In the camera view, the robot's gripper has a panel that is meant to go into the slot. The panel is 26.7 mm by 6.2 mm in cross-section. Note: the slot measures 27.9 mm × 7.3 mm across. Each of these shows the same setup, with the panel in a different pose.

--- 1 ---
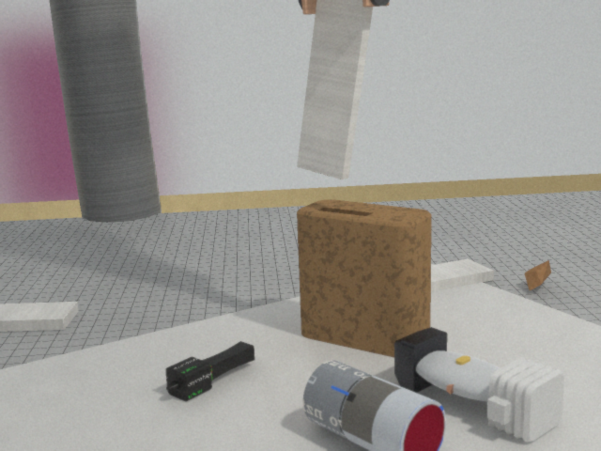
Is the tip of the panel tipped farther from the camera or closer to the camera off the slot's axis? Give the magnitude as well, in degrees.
2.5° farther
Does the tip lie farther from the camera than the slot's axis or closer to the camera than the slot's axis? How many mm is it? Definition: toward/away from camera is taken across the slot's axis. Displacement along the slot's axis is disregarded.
8 mm farther
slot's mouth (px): [344, 211]
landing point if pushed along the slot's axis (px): [323, 208]
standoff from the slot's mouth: 18 mm

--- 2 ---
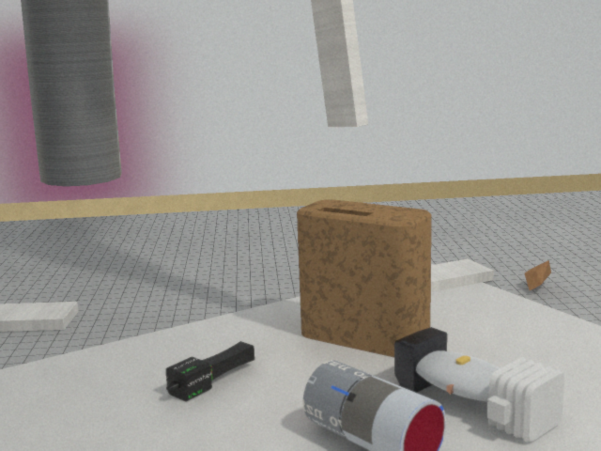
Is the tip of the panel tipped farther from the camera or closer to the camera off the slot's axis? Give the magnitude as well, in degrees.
3.7° closer
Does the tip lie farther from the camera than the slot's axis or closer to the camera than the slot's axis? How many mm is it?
1 mm farther
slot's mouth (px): [344, 211]
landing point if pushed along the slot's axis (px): [349, 211]
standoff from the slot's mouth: 42 mm

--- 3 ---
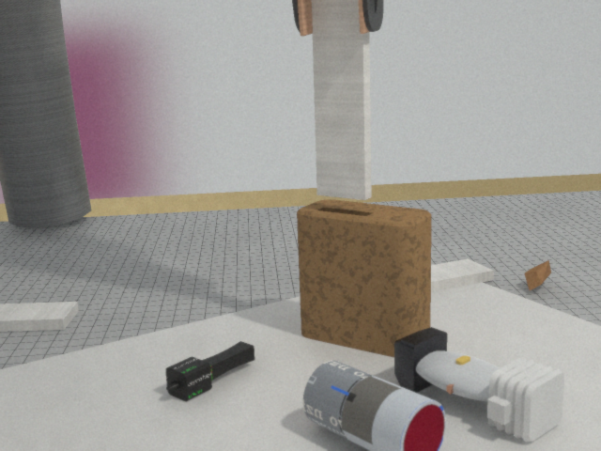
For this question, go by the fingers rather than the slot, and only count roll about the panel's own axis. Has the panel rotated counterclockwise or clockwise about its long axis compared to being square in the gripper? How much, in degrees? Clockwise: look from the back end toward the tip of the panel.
7.6° clockwise
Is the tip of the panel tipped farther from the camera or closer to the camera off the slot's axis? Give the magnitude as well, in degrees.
0.0°
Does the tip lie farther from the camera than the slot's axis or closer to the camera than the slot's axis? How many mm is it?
0 mm
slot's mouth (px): [344, 211]
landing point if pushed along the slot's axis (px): [344, 211]
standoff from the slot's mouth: 7 mm

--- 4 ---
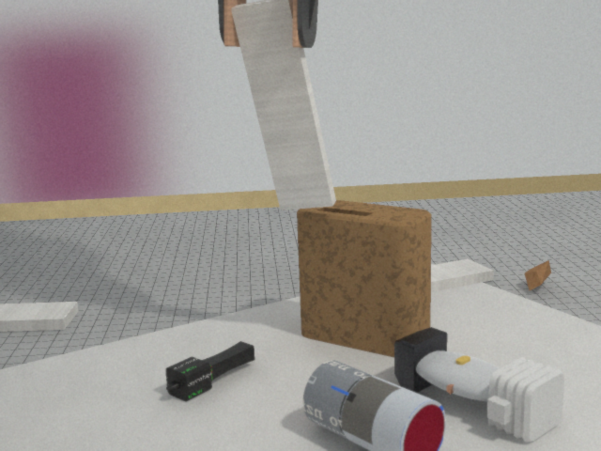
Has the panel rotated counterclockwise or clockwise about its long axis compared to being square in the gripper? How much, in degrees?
1.2° counterclockwise
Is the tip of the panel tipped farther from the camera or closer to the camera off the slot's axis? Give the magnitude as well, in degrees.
8.8° farther
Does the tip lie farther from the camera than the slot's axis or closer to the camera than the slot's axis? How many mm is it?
6 mm closer
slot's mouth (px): [344, 211]
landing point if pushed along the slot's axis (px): [308, 215]
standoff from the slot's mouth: 5 mm

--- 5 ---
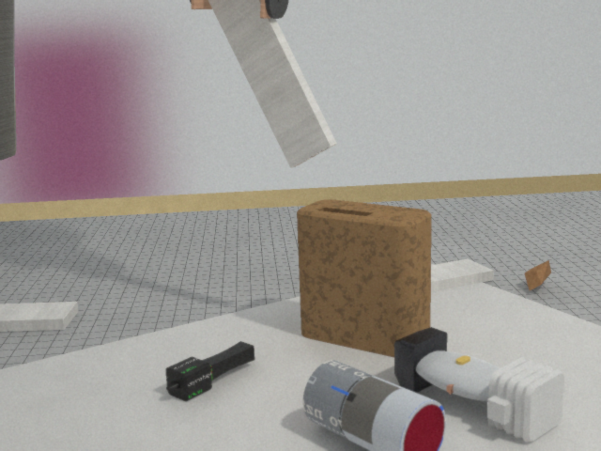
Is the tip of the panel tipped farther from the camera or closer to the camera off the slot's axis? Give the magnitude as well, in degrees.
13.9° closer
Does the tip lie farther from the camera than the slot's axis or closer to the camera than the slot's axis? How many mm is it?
7 mm farther
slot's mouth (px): [344, 211]
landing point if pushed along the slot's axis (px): [315, 208]
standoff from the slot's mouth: 26 mm

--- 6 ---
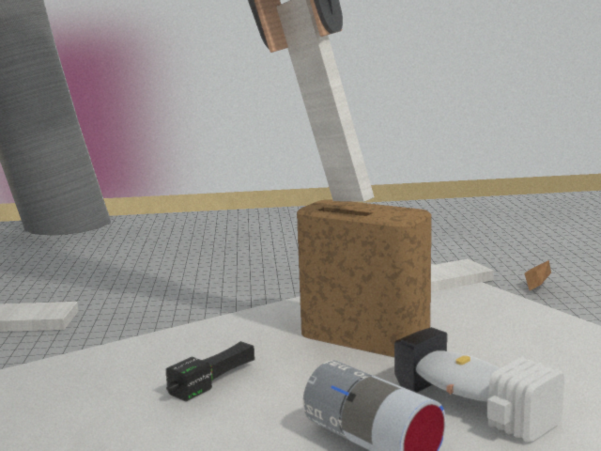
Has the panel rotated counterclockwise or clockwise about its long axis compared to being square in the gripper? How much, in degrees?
31.2° clockwise
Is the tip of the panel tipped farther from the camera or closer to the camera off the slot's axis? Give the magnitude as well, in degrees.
1.5° closer
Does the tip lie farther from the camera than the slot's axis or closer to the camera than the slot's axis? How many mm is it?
2 mm closer
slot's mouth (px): [344, 211]
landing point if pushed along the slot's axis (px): [353, 212]
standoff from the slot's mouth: 6 mm

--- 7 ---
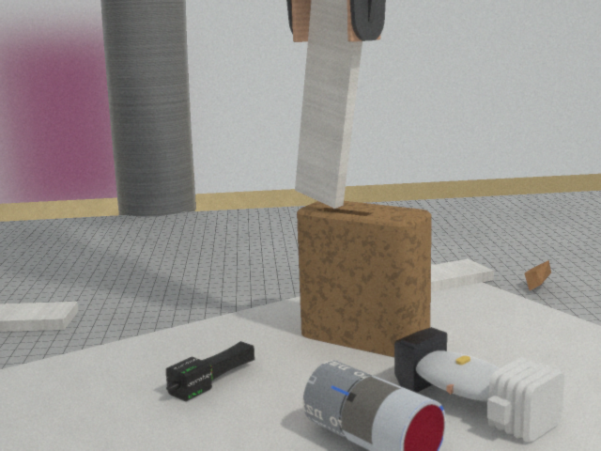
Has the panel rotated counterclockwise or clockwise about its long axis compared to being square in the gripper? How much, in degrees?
0.4° clockwise
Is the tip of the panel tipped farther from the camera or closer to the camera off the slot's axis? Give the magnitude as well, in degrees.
10.6° farther
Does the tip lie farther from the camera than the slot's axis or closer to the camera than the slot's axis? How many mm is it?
6 mm farther
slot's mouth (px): [344, 211]
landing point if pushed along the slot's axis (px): [318, 209]
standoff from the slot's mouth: 6 mm

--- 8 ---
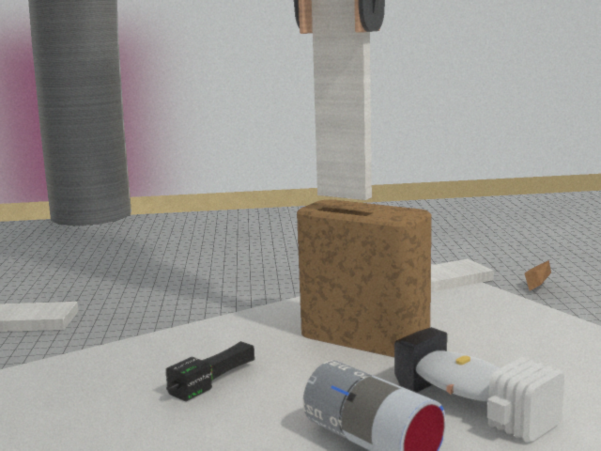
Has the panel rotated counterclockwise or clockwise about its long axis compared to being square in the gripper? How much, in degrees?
0.0°
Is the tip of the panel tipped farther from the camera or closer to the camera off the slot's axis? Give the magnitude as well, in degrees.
0.0°
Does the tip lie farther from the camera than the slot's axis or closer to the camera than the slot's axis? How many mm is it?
0 mm
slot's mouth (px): [344, 211]
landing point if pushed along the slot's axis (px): [344, 211]
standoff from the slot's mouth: 7 mm
